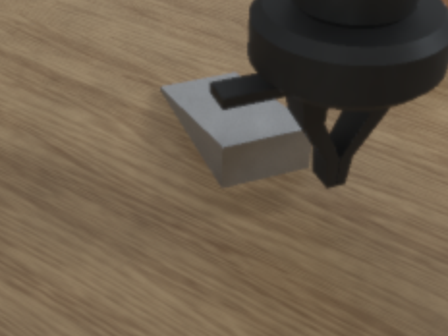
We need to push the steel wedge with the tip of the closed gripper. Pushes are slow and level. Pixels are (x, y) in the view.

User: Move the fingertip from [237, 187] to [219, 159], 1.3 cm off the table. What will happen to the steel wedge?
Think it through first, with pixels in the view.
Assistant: In the view, it goes mostly up.
The center of mass is at [238, 126]. Projected to the push's height, it's at [239, 119].
The push's line passes left of the center of mass.
Pushing up, left of the center of mass, turns it clockwise.
Answer: It slides, and turns clockwise by about 5° (seen from above).
